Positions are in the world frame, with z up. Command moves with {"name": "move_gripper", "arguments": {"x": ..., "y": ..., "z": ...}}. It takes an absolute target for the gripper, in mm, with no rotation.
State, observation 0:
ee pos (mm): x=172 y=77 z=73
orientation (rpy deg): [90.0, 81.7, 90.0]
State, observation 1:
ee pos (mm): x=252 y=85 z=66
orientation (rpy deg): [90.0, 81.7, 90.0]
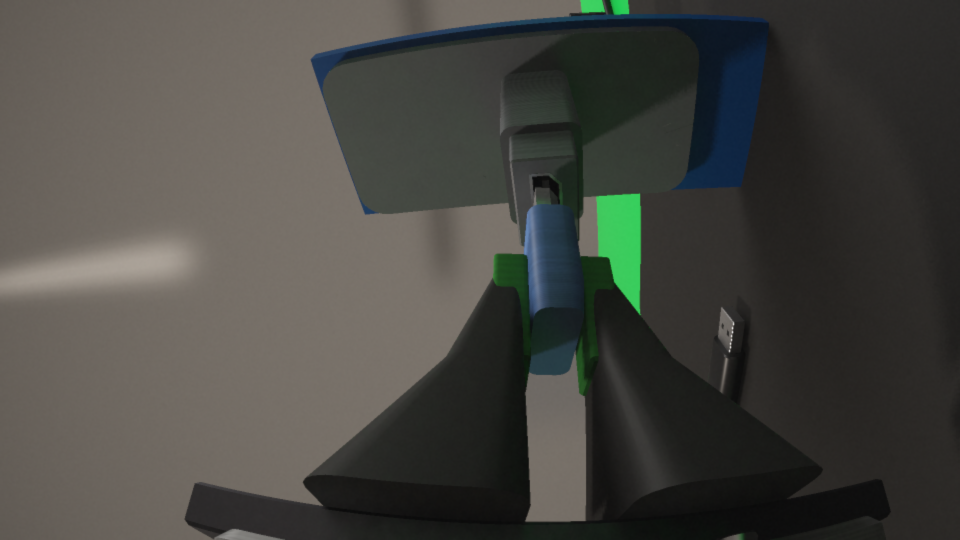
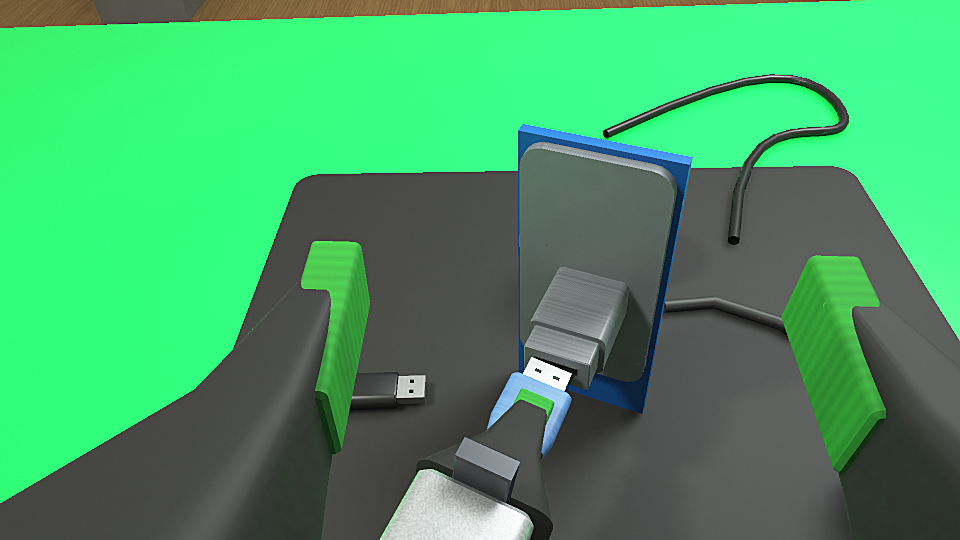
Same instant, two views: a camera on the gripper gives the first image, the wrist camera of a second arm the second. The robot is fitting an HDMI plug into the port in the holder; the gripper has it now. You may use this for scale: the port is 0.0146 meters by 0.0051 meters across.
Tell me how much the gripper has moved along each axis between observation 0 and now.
x=80 y=8 z=-7
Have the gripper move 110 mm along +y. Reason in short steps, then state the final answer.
Now at x=252 y=85 z=66
Move by x=0 y=110 z=0
x: 252 + 0 = 252
y: 85 + 110 = 195
z: 66 + 0 = 66
Answer: {"name": "move_gripper", "arguments": {"x": 252, "y": 195, "z": 66}}
